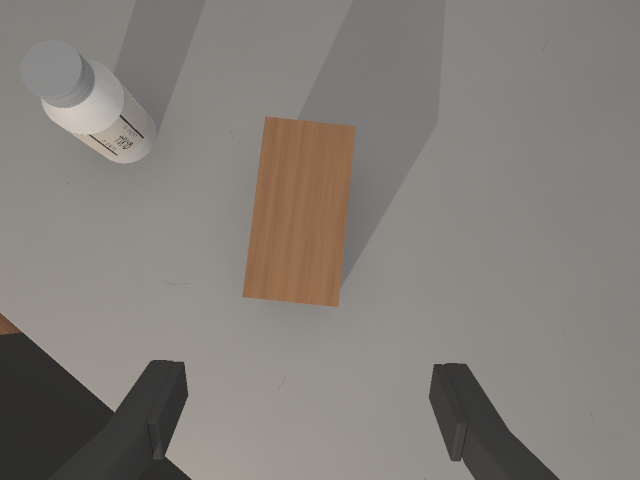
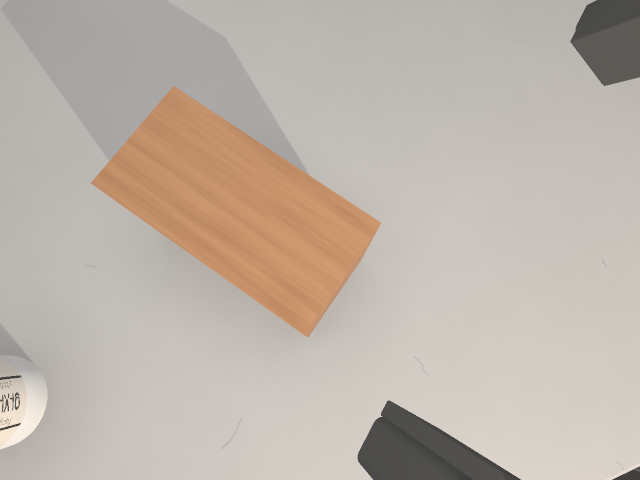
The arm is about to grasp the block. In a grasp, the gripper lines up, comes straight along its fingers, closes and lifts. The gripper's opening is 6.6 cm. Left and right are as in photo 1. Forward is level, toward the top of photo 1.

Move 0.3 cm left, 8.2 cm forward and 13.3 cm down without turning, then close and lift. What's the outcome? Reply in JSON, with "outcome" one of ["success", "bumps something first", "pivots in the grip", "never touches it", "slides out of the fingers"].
{"outcome": "success"}

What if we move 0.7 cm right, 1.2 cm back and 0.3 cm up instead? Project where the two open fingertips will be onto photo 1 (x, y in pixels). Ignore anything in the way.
[208, 428] and [461, 430]

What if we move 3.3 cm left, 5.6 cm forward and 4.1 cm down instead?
[138, 208] and [309, 211]

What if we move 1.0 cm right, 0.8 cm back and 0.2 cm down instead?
[223, 406] and [465, 408]

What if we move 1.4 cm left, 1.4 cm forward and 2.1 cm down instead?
[164, 321] and [367, 324]

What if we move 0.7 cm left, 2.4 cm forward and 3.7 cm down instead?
[200, 290] and [380, 292]

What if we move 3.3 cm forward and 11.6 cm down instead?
[251, 276] and [369, 278]
